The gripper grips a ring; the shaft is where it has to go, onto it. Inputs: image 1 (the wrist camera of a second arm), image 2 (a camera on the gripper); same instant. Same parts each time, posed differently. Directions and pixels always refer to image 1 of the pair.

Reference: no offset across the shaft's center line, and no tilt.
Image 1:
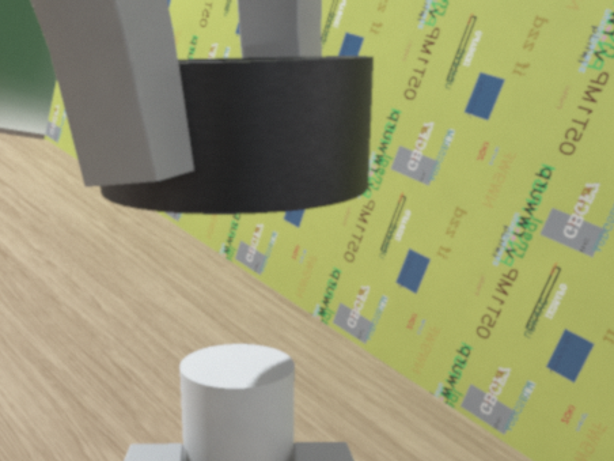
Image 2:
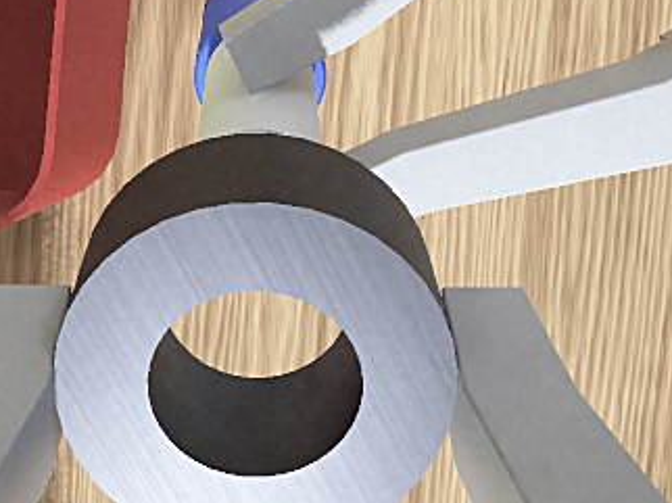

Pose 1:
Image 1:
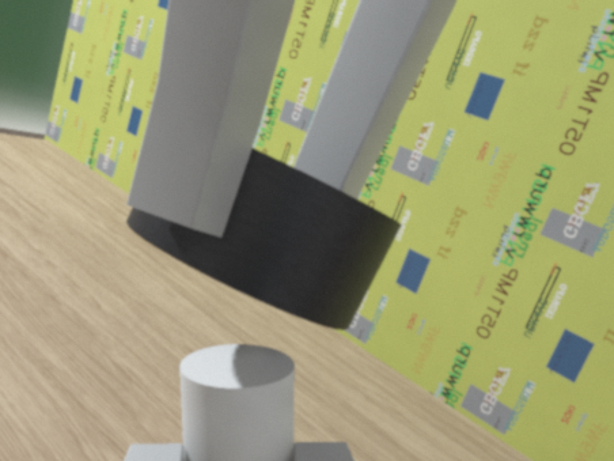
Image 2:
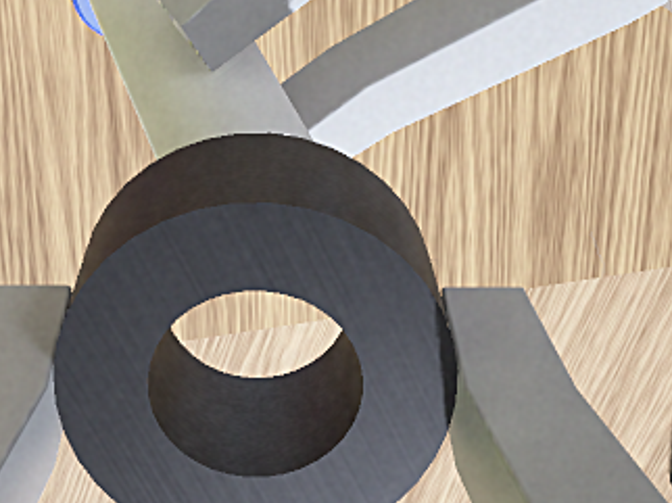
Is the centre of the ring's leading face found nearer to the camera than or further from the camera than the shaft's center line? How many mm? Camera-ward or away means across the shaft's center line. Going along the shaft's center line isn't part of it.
Further, 5.1 mm
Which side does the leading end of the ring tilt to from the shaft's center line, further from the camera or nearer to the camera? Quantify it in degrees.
Nearer, 9 degrees
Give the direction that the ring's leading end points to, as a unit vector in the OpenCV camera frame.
[-0.43, 0.89, 0.17]
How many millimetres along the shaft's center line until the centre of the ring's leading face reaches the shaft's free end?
13.8 mm

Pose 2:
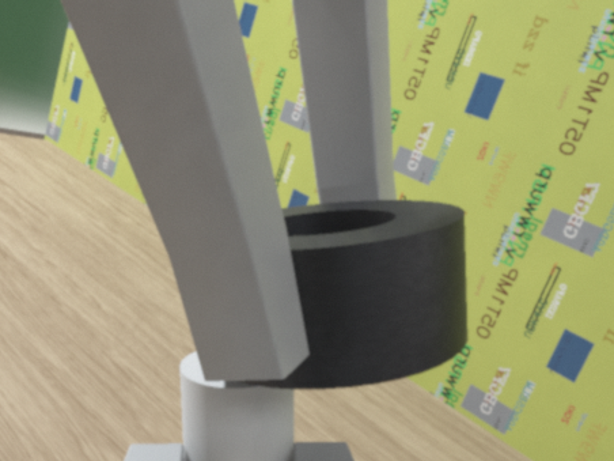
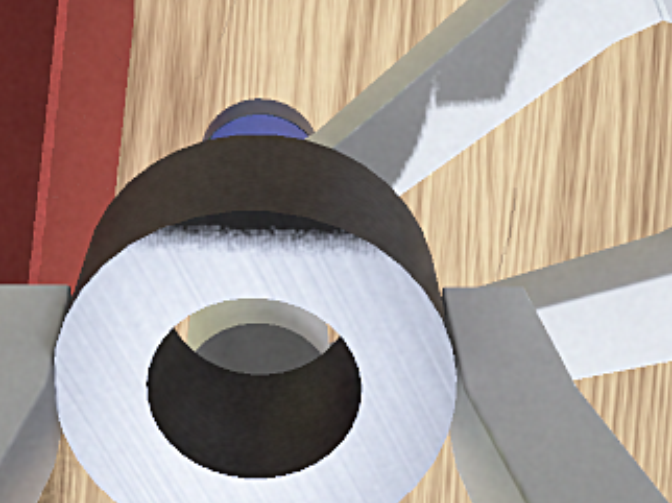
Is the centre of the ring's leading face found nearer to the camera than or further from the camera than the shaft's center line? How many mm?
Nearer, 6.1 mm
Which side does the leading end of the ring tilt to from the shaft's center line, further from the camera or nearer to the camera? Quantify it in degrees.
Nearer, 3 degrees
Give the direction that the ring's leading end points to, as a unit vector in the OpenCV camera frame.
[0.11, 0.96, 0.27]
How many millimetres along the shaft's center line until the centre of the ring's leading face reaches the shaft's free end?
6.3 mm

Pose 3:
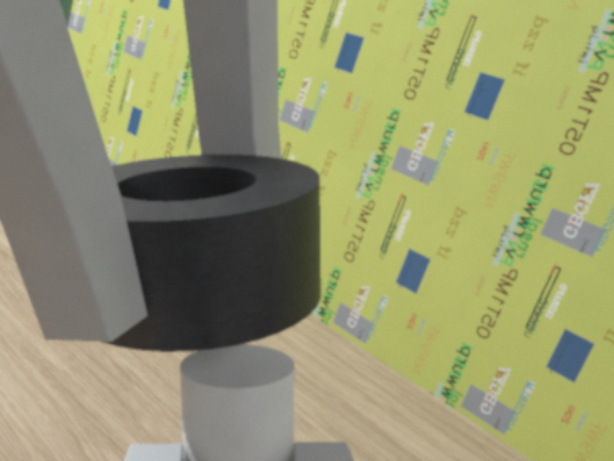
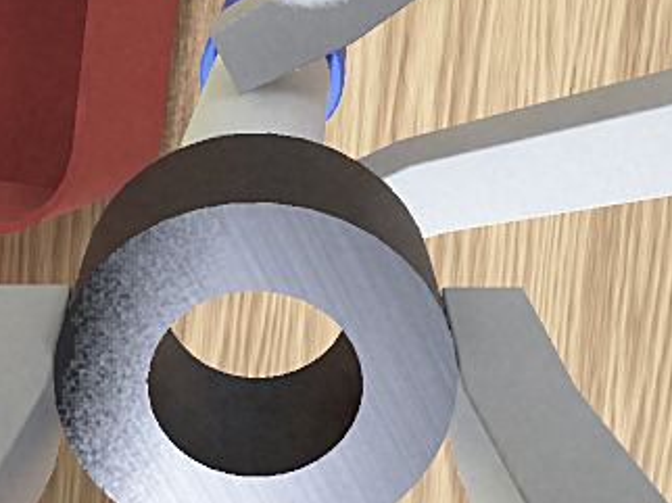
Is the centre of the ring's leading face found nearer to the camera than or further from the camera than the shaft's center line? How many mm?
Nearer, 0.1 mm
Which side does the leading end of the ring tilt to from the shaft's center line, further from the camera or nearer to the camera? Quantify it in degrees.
Further, 4 degrees
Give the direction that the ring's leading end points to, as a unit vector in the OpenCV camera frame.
[0.06, 0.91, 0.40]
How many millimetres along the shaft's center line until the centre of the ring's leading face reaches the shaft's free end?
11.7 mm

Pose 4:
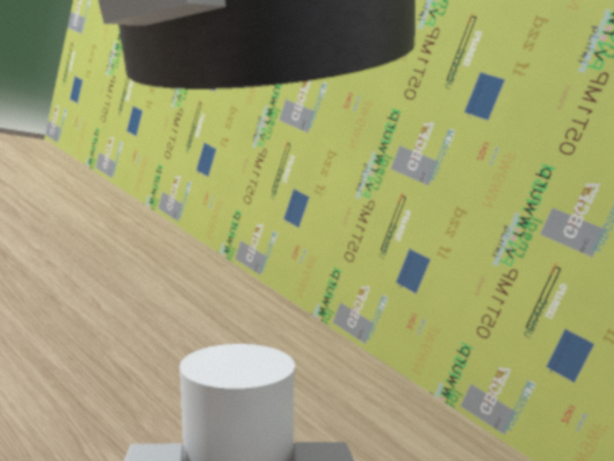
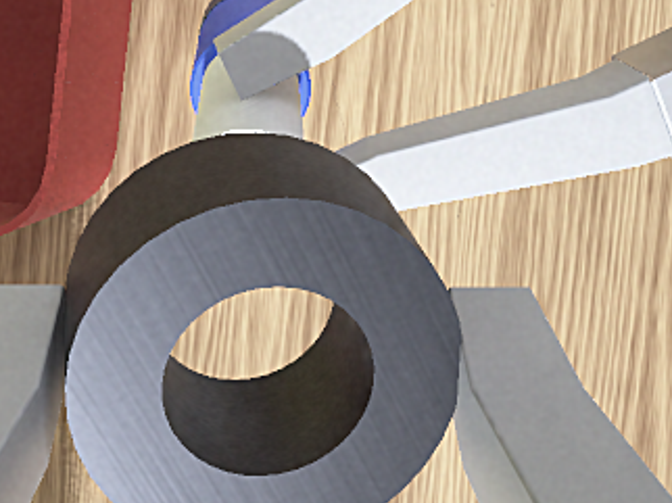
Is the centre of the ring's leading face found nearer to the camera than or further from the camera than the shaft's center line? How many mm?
Nearer, 2.6 mm
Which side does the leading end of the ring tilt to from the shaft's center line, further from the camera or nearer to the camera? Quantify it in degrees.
Further, 8 degrees
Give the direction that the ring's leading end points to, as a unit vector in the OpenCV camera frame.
[0.10, 0.88, 0.46]
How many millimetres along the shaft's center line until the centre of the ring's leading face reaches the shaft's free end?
47.1 mm
